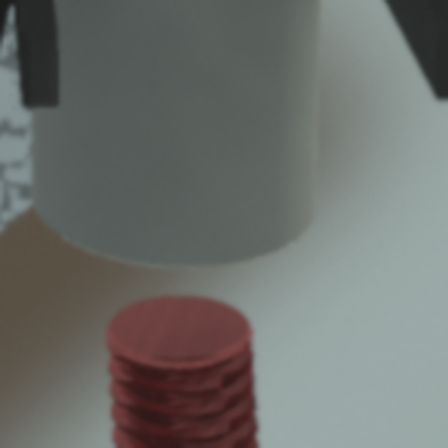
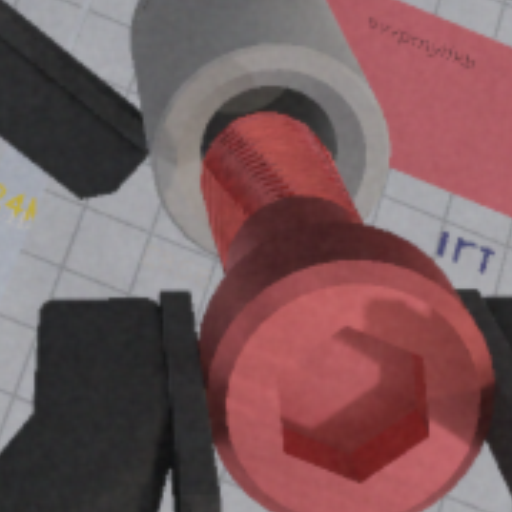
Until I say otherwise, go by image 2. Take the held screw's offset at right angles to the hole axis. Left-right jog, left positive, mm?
-1 mm
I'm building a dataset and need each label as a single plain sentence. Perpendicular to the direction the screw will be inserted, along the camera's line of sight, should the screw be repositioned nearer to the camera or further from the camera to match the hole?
It should be repositioned further from the camera.
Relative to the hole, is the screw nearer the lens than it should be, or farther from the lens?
Nearer
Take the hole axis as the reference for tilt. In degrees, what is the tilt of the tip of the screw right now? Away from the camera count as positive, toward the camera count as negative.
+6°
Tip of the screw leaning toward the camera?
No
